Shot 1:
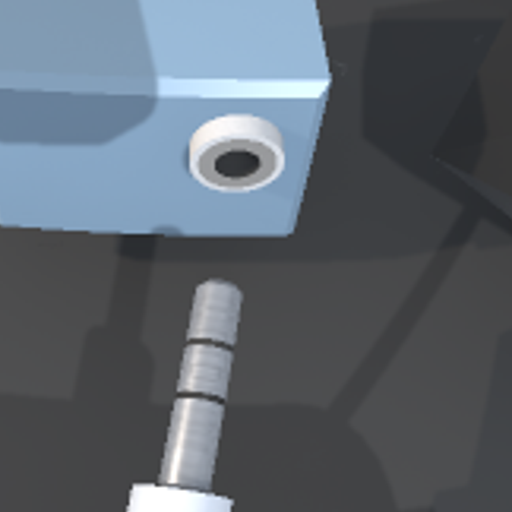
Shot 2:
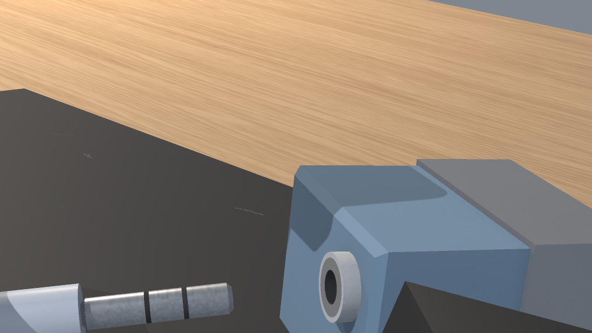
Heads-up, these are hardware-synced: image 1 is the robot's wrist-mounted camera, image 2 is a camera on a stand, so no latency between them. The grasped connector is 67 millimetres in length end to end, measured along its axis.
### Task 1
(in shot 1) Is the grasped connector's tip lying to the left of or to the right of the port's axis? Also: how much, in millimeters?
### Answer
3.2 mm left
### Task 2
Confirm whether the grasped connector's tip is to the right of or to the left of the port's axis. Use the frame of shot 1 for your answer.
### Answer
left
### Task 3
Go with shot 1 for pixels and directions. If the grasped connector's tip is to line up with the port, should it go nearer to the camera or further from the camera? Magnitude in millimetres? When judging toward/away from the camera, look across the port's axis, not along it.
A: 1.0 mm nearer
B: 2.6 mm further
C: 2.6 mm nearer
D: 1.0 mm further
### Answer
C
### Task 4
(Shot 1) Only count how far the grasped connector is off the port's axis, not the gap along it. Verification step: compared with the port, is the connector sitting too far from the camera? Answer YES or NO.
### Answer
YES
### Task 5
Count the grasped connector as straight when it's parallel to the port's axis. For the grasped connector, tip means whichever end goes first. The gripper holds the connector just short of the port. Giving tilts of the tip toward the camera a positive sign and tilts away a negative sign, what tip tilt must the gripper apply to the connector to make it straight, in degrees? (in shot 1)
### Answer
-8°
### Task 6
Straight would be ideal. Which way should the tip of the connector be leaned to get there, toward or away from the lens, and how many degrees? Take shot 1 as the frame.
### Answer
Away from the lens, 8°
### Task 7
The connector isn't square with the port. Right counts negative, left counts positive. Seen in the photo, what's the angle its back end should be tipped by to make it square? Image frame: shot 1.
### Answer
-10°
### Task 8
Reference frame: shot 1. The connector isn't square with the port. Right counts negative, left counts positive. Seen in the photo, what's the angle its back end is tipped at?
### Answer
10°
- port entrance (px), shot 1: (237, 164)
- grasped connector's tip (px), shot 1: (220, 285)
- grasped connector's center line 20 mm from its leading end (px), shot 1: (196, 421)
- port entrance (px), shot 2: (330, 287)
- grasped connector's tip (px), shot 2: (232, 297)
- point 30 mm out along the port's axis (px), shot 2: (186, 292)
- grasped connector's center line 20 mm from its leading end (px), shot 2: (132, 308)
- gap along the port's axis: 19.8 mm
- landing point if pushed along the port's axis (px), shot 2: (324, 294)
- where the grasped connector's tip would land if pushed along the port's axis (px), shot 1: (216, 175)
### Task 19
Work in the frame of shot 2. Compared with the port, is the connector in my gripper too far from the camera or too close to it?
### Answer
It's too far from the camera.
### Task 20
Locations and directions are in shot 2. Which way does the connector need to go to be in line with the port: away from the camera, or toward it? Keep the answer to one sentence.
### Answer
It needs to go toward the camera.
